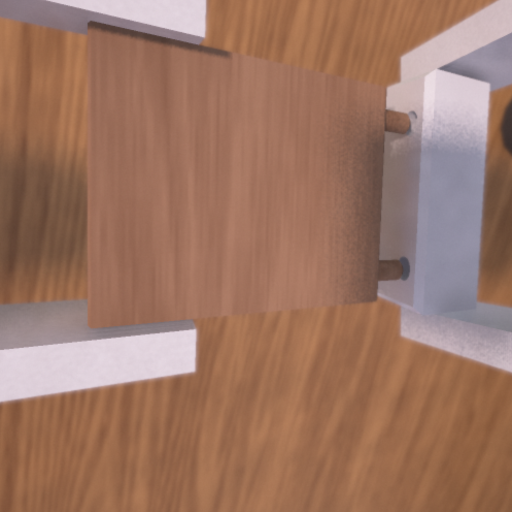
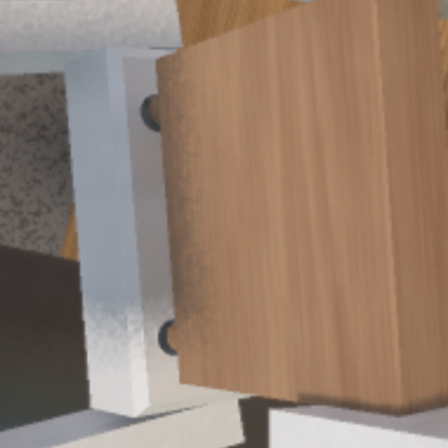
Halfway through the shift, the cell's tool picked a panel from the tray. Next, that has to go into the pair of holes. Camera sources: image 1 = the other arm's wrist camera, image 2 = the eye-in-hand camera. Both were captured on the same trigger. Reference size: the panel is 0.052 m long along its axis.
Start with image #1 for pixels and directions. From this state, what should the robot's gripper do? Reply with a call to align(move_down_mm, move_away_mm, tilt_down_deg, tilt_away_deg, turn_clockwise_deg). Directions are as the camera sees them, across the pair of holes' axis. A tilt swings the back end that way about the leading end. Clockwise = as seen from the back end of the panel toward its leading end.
align(-0.2, -0.2, 0, 0, 0)

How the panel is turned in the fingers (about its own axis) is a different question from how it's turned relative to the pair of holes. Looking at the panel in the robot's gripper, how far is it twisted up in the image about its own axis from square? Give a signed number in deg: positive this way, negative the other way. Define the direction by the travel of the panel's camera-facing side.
+5.4
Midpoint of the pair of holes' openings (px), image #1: (407, 196)
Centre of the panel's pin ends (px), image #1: (403, 197)
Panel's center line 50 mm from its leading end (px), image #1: (108, 179)
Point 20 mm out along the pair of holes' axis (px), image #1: (315, 190)
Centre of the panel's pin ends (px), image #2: (171, 223)
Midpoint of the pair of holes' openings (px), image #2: (166, 225)
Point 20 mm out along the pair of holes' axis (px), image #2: (242, 218)
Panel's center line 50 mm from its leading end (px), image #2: (406, 200)
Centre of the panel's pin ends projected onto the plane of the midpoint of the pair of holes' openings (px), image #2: (168, 224)
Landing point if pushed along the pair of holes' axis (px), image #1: (406, 197)
